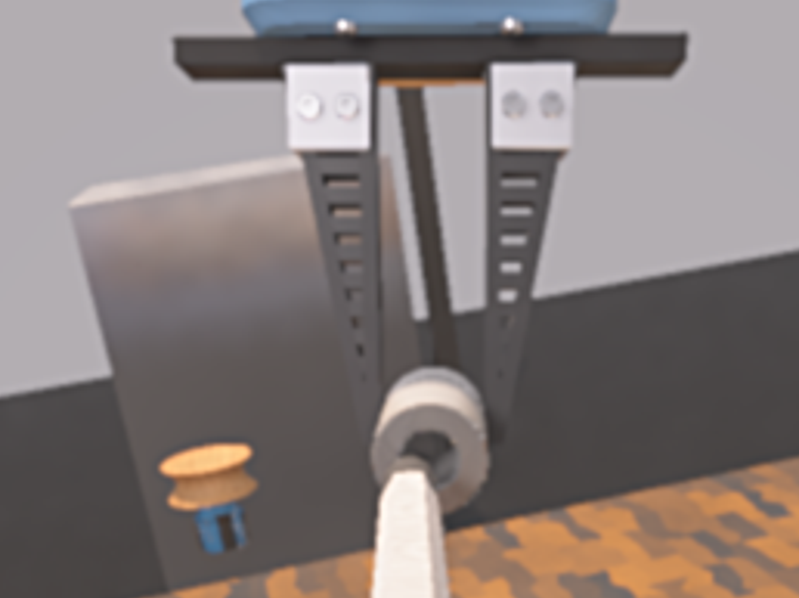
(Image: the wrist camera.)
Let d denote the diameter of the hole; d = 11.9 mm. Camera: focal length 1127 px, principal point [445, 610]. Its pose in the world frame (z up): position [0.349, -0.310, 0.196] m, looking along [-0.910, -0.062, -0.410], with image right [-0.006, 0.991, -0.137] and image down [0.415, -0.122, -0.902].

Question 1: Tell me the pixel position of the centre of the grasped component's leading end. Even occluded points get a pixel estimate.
[409, 481]
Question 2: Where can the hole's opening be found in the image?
[429, 460]
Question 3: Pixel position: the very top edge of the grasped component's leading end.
[408, 460]
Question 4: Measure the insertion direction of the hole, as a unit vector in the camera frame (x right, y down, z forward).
[0.01, -0.37, 0.93]
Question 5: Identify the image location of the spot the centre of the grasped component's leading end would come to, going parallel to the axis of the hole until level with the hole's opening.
[411, 466]
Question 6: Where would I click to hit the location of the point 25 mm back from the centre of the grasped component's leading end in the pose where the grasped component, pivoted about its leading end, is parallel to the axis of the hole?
[403, 518]
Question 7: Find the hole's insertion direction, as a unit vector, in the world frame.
[-1.00, 0.00, -0.04]
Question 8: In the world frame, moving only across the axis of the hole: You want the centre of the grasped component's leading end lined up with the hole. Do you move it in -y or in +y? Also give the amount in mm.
3.9 mm +y
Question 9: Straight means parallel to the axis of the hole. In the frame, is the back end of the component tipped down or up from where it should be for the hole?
up
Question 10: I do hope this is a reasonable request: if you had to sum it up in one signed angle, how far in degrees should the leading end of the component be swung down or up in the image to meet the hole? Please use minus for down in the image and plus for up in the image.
+4°
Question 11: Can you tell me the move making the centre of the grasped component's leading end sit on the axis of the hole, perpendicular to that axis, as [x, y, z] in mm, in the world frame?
[0.0, 3.9, 0.8]
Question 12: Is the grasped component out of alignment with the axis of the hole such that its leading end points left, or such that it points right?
left
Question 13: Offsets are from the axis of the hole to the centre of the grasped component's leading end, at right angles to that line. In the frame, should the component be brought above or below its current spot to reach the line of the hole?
Above
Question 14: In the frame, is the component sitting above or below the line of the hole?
Below
